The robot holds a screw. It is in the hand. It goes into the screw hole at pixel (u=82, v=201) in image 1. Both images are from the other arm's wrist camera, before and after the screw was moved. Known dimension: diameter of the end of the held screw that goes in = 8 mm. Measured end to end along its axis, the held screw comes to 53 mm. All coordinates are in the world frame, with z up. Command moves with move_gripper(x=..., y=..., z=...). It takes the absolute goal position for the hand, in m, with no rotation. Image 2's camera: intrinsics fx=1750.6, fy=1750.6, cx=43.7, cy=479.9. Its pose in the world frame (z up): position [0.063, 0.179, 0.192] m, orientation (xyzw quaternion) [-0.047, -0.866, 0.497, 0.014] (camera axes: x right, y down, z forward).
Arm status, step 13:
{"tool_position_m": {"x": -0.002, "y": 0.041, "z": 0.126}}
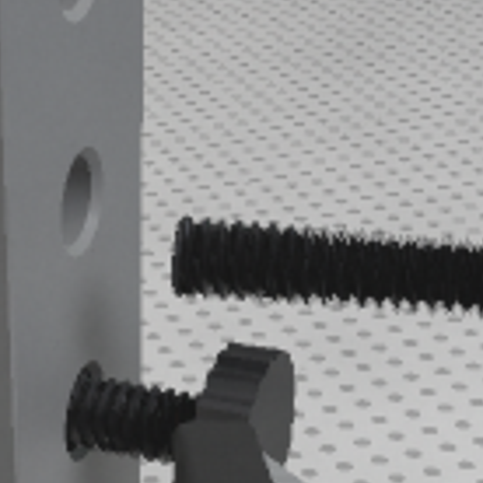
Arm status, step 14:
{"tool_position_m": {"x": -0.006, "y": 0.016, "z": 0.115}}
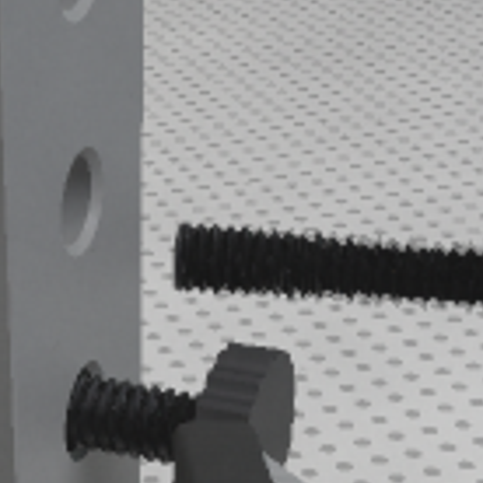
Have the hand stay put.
move_gripper(x=-0.006, y=0.016, z=0.115)
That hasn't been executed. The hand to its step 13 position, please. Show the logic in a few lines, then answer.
Now at {"x": -0.006, "y": 0.016, "z": 0.115}
Move by {"x": 0.004, "y": 0.025, "z": 0.011}
x: -0.006 + 0.004 = -0.002
y: 0.016 + 0.025 = 0.041
z: 0.115 + 0.011 = 0.126
Answer: move_gripper(x=-0.002, y=0.041, z=0.126)
